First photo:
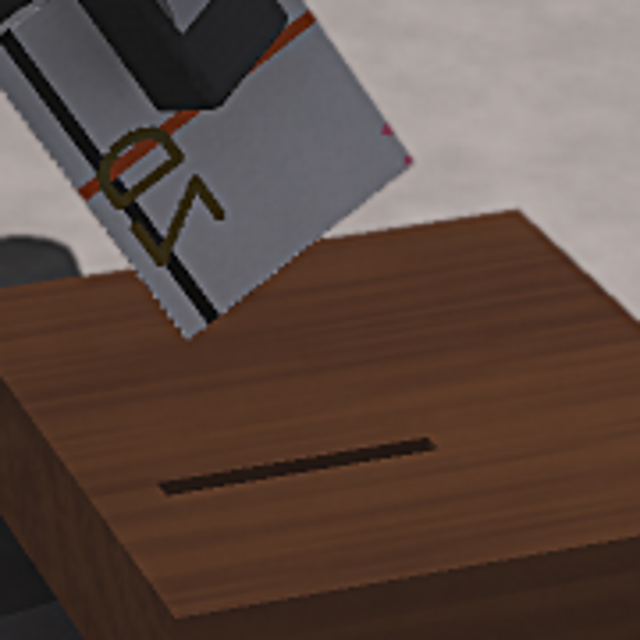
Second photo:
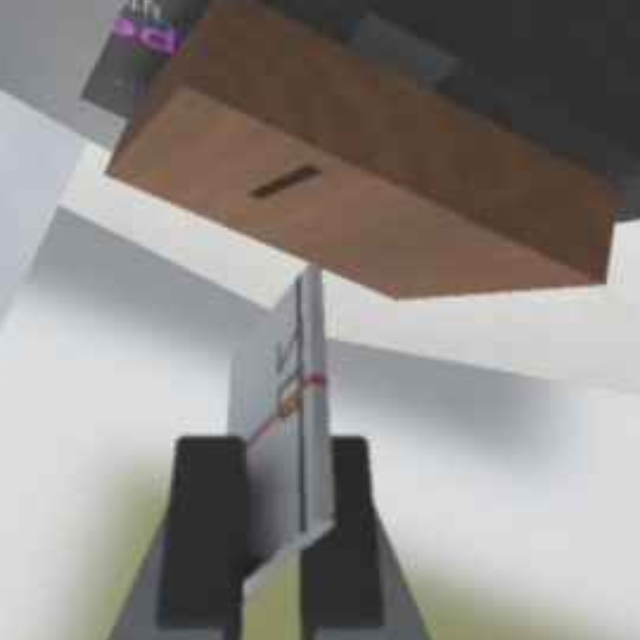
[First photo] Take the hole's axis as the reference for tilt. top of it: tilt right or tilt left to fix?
right
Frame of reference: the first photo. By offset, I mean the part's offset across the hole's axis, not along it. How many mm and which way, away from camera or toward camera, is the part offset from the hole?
6.1 mm away from the camera.
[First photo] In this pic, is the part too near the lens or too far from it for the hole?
Too far
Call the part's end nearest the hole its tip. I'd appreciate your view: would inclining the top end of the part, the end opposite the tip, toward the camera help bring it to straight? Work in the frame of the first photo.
No
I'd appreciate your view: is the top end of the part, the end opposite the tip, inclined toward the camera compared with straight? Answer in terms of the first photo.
Yes
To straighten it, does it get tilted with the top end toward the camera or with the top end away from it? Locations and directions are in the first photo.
Top away
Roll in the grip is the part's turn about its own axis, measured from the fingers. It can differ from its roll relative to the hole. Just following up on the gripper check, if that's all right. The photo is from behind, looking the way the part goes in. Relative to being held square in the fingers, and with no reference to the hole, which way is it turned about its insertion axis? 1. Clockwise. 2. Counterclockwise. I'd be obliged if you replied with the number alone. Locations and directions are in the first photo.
1
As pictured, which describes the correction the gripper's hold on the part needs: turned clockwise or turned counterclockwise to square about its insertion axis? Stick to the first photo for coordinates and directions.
It needs to be turned counterclockwise.
